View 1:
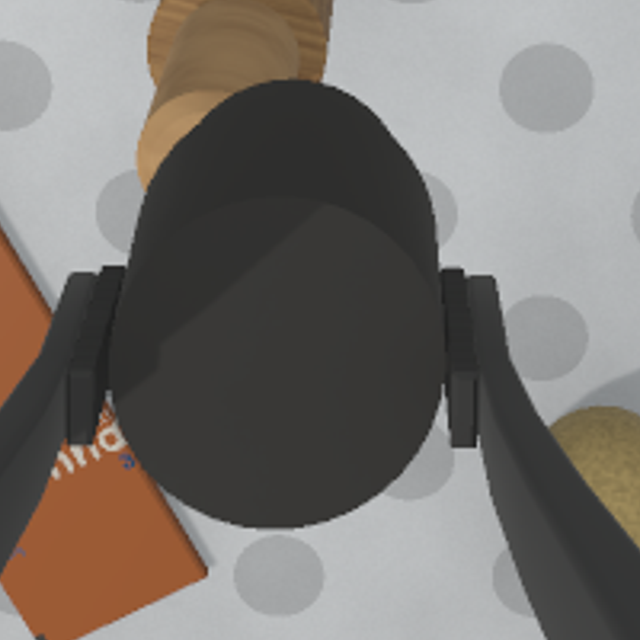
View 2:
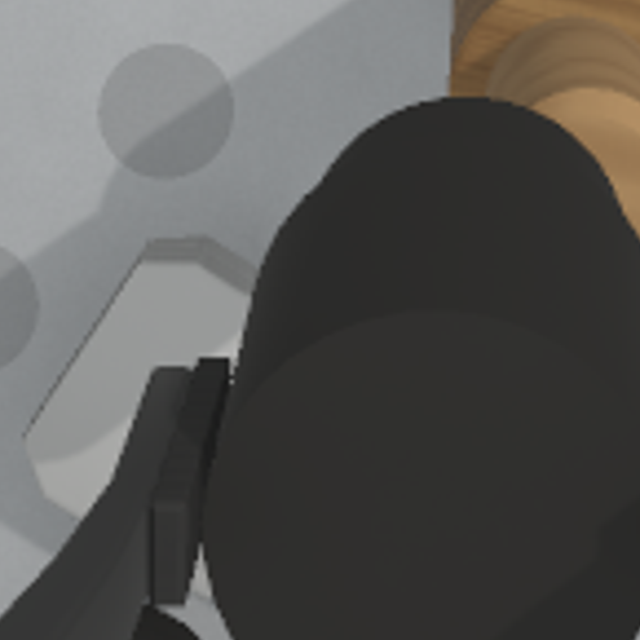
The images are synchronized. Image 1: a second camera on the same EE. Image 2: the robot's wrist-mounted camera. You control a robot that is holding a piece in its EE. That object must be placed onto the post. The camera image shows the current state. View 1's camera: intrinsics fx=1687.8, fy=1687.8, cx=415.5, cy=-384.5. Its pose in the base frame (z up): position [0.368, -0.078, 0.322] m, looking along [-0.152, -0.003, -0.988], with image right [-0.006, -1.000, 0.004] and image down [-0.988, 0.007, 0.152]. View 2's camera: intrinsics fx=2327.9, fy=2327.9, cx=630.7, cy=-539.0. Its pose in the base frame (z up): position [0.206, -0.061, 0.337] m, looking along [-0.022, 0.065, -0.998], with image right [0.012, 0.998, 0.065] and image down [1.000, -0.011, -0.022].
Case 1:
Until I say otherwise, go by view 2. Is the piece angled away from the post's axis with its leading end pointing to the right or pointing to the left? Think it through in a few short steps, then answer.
Leading end at x=465, y=251
30 mm back along its center line: x=446, y=431
If it were straight, that would be at x=463, y=380
The difference has a component of 21.2 px to the left
At about 13.65 px/mm, that's 21.2 / 13.65 = 1.6 mm
Its tail end leans asin(1.6 / 30) = 3° that way, so its leading end points to the right
=> right

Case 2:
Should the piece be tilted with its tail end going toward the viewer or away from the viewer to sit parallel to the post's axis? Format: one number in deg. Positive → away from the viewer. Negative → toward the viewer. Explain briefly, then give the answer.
If it were straight, the piece would be seen about 17° from end-on
It's seen about 25° from end-on
Its tail end leans 25 - 17 = 8° away from the viewer, so its leading end points toward the viewer
=> -8

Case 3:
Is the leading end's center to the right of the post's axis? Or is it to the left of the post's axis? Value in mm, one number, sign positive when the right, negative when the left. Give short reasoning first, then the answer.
Leading end at x=465, y=251, post at x=588, y=197
Gap along the axis ≈ 9.9 mm
Pushed straight on, it lands at x=466, y=216
Its miss has a component of 122.6 px to the left
Scale that way ≈ 11.03 px/mm
Offset = 122.6 / 11.03 = 11.1 mm
=> -11.1

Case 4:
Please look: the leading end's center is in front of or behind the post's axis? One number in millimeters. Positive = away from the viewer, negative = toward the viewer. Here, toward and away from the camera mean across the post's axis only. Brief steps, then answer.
View 2: leading end at x=465, y=251, post at x=588, y=197
View 1: leading end at x=290, y=194, post at x=207, y=167
Let g be the gap along the axis, d the offset away from view 2's camera, and s the offset to the right in view 2
s ≈ -11.1 mm
In view 2 it looks 2.6 mm out along the axis: 0.28 g + 0.96 d + 0.08 s = 2.6
In view 1 it looks 0.9 mm out along the axis: 0.46 g - 0.84 d + 0.27 s = 0.9
Solving: g = 9.9 mm, d = 0.8 mm
=> 0.8

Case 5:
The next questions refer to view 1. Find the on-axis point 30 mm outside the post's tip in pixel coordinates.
x=174, y=300

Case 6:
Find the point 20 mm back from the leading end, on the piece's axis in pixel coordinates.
x=285, y=263

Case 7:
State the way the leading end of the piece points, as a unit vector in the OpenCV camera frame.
[-0.05, -0.02, 1.00]

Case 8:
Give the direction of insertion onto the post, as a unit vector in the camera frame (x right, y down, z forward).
[0.00, -0.15, 0.99]

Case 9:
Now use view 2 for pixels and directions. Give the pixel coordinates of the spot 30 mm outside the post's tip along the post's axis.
x=605, y=309

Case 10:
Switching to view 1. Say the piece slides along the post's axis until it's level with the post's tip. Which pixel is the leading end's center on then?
x=295, y=156
